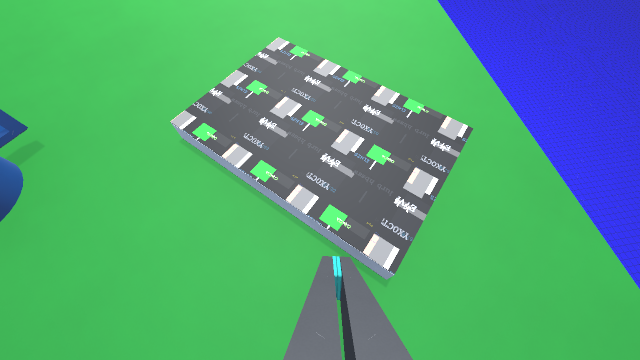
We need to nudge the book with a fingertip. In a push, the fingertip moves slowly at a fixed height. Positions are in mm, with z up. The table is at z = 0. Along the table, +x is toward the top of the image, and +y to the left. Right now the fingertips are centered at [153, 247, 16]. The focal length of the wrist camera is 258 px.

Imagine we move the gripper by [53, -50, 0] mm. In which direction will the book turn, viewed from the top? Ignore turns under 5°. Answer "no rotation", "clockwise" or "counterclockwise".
counterclockwise

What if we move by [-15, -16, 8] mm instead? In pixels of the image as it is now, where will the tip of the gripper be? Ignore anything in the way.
[367, 292]
